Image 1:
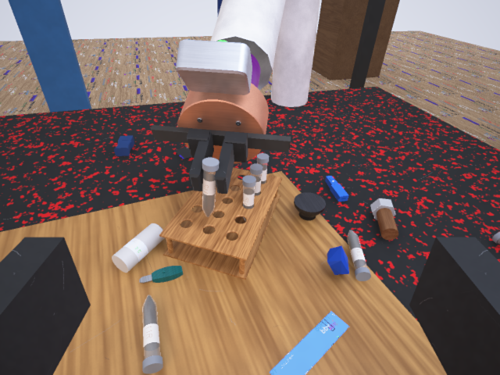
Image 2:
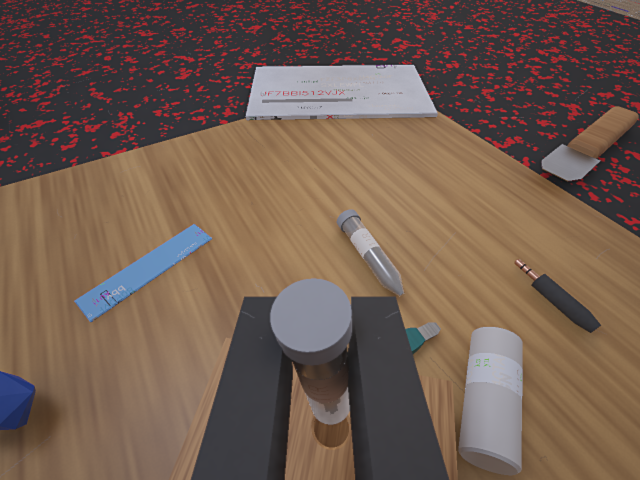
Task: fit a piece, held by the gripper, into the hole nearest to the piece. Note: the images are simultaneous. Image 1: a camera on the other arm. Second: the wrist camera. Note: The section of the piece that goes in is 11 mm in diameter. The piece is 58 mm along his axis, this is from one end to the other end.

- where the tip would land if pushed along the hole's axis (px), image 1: x=208, y=229
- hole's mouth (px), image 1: x=208, y=229
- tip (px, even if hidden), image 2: x=332, y=412
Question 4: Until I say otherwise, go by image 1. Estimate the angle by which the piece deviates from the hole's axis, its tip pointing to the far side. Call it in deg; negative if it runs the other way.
1
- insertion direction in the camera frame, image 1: [-0.03, 0.81, 0.59]
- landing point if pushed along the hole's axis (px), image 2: x=331, y=426
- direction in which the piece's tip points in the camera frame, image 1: [-0.12, 0.80, 0.59]
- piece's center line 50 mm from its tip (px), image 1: x=210, y=170
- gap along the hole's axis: 16.0 mm
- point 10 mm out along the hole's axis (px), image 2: x=332, y=418
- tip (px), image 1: x=207, y=216
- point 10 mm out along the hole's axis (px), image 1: x=208, y=221
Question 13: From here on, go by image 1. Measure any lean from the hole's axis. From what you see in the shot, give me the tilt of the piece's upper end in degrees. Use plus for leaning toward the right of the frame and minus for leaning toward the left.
5°
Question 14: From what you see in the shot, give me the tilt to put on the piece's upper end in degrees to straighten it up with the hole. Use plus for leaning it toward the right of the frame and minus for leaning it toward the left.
-5°
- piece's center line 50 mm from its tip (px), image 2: x=315, y=335
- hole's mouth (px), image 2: x=331, y=426
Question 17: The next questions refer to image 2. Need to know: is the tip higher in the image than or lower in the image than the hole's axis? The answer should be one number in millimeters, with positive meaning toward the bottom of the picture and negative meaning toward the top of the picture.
-0.1
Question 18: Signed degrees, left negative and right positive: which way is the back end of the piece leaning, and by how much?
-5°
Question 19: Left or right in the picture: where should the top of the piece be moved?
Right
